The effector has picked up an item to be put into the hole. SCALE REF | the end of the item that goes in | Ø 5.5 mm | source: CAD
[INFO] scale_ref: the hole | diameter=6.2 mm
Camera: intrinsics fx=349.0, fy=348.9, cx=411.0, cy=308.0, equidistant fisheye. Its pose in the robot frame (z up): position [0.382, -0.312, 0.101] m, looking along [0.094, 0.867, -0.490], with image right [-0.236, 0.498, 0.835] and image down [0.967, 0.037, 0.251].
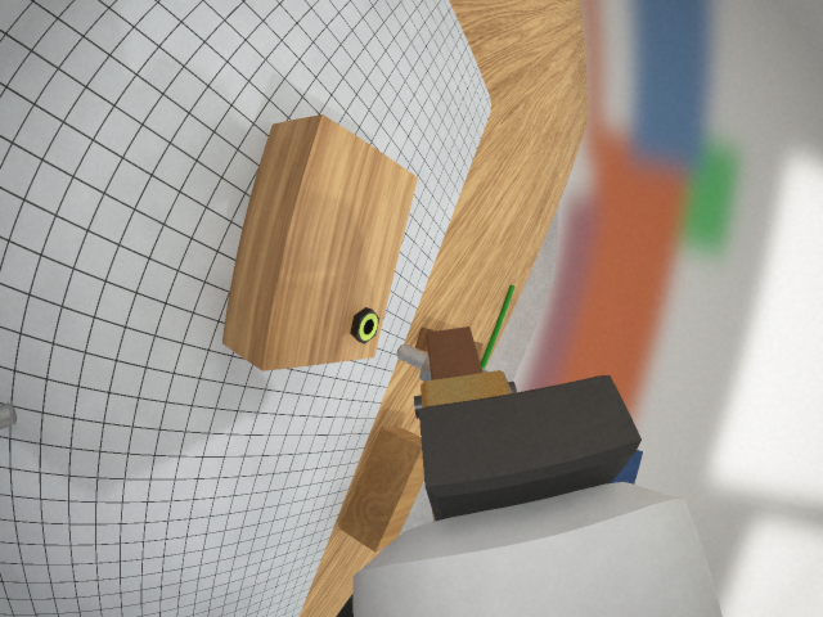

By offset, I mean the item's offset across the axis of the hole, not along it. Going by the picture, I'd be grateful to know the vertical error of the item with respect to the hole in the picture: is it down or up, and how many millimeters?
Down, 3.8 mm

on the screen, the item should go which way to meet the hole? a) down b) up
b

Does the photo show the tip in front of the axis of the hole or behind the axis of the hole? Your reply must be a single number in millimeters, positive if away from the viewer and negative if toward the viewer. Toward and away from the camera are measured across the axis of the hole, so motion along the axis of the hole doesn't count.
-3.5

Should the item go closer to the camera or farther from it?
Farther

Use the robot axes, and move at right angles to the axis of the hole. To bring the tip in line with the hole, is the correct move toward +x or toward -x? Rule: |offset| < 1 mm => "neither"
-x

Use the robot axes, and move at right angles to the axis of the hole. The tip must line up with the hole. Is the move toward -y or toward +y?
+y

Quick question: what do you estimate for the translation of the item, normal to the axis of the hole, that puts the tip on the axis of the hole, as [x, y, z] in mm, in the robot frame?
[-2.9, 4.2, 0.0]

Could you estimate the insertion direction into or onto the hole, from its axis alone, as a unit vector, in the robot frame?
[0.00, 0.00, -1.00]

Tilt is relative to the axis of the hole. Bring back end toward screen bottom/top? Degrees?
Toward screen top, 5°

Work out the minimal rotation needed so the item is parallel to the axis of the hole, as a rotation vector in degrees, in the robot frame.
[5, -6, 0]
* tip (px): (399, 350)
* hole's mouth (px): (368, 327)
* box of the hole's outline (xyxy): [363, 318, 374, 335]
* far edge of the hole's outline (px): (373, 328)
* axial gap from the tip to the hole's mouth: 17.4 mm
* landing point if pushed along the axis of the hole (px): (359, 334)
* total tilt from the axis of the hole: 8°
